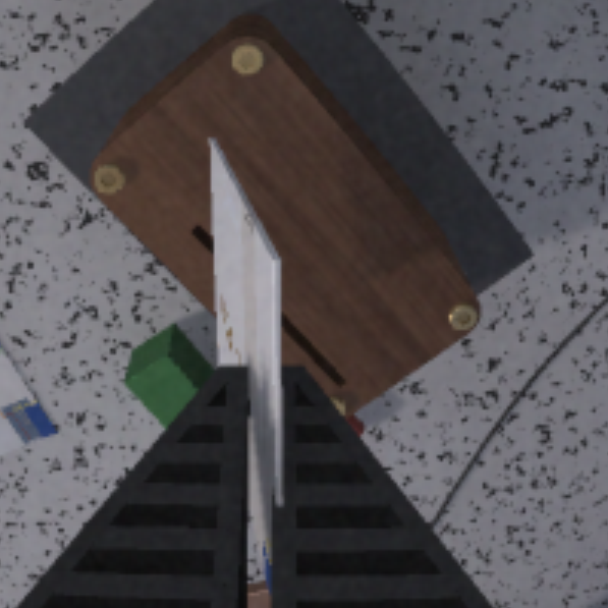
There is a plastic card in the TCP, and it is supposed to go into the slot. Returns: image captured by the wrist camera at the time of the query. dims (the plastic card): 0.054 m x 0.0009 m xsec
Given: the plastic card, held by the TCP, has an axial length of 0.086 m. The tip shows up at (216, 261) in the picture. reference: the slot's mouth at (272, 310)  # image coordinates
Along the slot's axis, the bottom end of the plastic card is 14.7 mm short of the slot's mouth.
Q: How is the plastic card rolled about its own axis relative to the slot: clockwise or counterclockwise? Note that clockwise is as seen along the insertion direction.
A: clockwise

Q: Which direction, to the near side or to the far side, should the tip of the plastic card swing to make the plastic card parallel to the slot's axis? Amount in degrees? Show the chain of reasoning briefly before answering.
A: If it were straight, the plastic card would be seen about 23° from end-on
It's seen about 18° from end-on
Its tail end leans 23 - 18 = 5° to the near side, so its tip points to the far side
Answer: 5° to the near side

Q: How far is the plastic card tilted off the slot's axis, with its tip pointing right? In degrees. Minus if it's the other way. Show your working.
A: Tip at (216, 261)
50 mm back along its center line: (243, 353)
If it were straight, that would be at (201, 383)
The difference has a component of 41.7 px right
At about 6.18 px/mm, that's 41.7 / 6.18 = 6.7 mm
Its tail end leans asin(6.7 / 50) = 8° that way, so its tip points left
Answer: -8

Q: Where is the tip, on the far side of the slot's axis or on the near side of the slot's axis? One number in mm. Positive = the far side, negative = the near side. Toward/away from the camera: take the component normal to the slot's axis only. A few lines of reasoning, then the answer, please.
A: Tip at (216, 261), slot at (272, 310)
Gap along the axis ≈ 14.7 mm
Pushed straight in, it lands at (219, 236)
Its miss has a component of 71.8 px to the near side
Scale that way ≈ 3.87 px/mm
Offset = 71.8 / 3.87 = 18.6 mm
Answer: -18.6
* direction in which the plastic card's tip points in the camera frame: [-0.17, -0.41, 0.89]
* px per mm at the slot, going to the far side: 3.7
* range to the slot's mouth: 20.4 cm
